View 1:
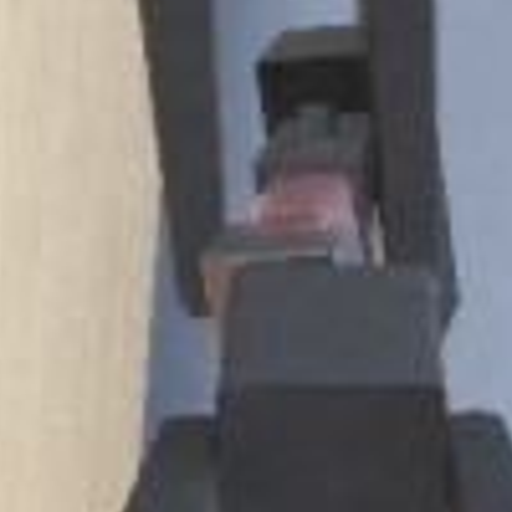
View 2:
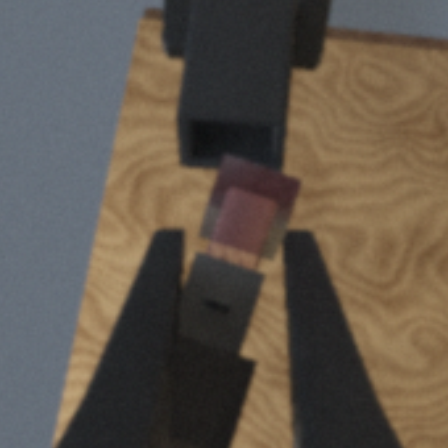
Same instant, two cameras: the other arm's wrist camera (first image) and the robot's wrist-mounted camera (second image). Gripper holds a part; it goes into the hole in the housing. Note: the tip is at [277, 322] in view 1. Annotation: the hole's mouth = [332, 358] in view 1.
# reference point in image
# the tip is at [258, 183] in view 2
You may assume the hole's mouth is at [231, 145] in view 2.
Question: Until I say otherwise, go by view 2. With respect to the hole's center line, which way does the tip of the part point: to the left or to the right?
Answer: Right
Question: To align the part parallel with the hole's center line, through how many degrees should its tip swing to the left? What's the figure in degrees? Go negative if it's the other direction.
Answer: +11.6
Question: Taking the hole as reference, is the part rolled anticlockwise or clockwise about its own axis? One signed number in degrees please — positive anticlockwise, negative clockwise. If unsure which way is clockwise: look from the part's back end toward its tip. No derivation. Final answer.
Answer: -7.5
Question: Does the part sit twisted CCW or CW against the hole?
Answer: It sits twisted 7.5° CW.
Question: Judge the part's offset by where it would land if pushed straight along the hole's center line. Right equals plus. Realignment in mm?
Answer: -4.5 mm
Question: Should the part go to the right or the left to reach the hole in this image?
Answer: The left
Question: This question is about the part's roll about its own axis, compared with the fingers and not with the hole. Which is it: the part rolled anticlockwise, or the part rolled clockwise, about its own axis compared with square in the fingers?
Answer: Clockwise
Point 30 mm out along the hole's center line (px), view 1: [331, 231]
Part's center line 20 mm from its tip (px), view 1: [326, 243]
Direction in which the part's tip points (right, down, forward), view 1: [-0.17, 0.29, -0.94]
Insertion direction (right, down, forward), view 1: [0.03, 0.31, -0.95]
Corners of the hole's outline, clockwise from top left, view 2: [189, 121], [272, 128], [270, 168], [192, 162]
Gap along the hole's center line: 6.3 mm
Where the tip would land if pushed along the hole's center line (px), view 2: [261, 146]
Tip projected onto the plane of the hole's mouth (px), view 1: [275, 351]
